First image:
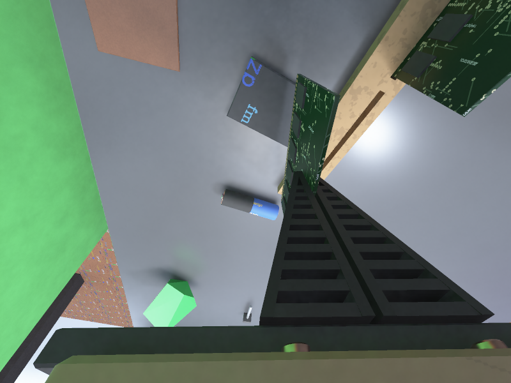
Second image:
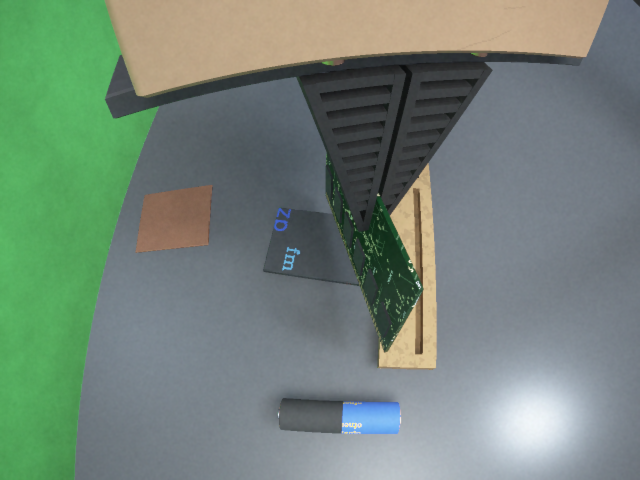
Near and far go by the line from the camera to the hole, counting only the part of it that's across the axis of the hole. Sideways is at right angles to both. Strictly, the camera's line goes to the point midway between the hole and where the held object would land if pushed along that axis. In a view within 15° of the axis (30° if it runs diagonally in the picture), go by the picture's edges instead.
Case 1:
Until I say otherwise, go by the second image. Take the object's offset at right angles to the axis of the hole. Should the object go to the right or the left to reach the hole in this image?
The right

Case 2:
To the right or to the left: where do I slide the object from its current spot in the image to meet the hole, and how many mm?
To the right, 29.1 mm

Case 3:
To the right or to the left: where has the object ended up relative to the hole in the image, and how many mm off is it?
To the left, 29.1 mm

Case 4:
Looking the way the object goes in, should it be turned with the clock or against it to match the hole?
With it

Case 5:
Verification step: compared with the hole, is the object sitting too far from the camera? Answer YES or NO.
NO

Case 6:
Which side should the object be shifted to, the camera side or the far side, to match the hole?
The far side, 13.8 mm.

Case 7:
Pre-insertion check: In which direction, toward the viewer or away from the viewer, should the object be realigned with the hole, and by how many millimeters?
Away from the viewer, 13.8 mm

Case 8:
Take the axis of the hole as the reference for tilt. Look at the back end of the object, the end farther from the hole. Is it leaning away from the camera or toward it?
Away

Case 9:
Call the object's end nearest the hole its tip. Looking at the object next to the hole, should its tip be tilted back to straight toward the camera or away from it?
Its tip should be tilted back away from the camera.

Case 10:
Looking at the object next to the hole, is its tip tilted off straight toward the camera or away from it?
Its tip is tilted off toward the camera.
